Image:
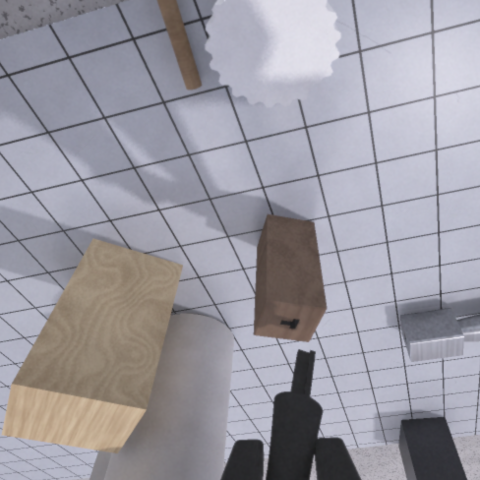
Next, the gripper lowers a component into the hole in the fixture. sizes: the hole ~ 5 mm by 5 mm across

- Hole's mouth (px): x=289, y=323
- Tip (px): x=305, y=353
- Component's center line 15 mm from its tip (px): x=296, y=415
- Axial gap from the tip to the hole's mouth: 6 mm
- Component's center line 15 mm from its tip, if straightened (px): x=311, y=418
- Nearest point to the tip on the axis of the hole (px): x=290, y=346
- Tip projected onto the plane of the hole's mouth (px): x=303, y=330
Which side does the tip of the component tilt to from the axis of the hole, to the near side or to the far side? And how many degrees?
3.9 degrees to the far side
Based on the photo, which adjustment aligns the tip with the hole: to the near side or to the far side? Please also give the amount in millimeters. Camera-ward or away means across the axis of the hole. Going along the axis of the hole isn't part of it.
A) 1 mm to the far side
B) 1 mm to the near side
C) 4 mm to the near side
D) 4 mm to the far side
C
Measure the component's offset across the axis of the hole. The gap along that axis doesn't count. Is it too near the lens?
No
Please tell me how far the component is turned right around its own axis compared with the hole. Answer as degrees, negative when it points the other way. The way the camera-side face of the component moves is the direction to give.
-3.7
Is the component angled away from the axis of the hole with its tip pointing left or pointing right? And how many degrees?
13.1 degrees right
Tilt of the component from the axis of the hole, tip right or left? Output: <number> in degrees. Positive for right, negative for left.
+13.1
